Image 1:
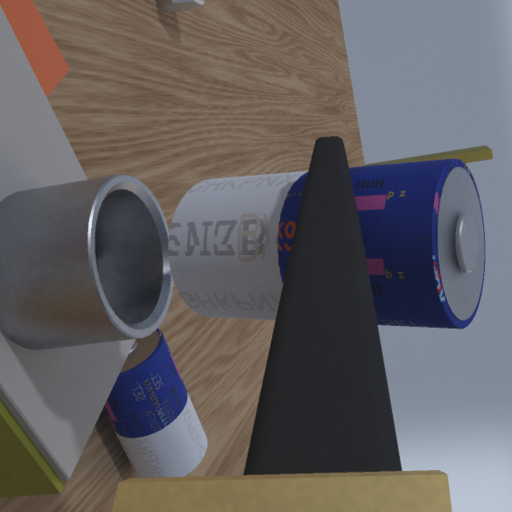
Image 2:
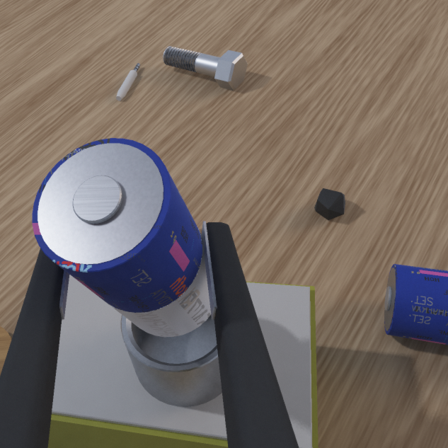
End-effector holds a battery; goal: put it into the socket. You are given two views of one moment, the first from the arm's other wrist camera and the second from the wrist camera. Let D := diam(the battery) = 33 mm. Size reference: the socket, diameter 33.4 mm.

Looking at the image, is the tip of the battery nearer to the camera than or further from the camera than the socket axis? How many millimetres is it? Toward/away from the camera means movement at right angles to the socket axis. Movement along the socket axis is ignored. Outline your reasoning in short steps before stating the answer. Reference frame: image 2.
Image 2: leading end at (170, 285), socket at (177, 317)
Image 1: leading end at (215, 247), socket at (137, 254)
Let g be the gap along the axis, d the offset away from image 2's camera, and s the offset to the right in image 2
s ≈ 0.0 mm
In image 2 it looks 10.1 mm out along the axis: 0.54 g + 0.84 d = 10.1
In image 1 it looks 18.0 mm out along the axis: 0.88 g + 0.28 d + 0.38 s = 18.0
Solving: g = 20.9 mm, d = -1.4 mm
=> 1.4 mm nearer

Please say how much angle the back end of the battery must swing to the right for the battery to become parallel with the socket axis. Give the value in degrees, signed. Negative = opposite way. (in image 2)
+11

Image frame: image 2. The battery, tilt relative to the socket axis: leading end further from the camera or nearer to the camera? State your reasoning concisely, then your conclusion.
Leading end at (170, 285)
50 mm back along its center line: (115, 221)
If it were straight, that would be at (145, 170)
The difference has a component of 35.8 px nearer to the camera
At about 2.81 px/mm, that's 35.8 / 2.81 = 12.7 mm
Its back end leans asin(12.7 / 50) = 15° that way, so its leading end points further from the camera
=> further
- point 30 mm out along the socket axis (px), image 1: (252, 238)
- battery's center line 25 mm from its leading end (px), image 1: (304, 245)
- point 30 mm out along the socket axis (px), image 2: (165, 265)
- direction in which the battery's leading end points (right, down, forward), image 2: [0.31, 0.43, 0.85]
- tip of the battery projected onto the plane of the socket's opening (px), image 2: (177, 320)
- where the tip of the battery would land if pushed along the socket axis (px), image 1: (136, 258)
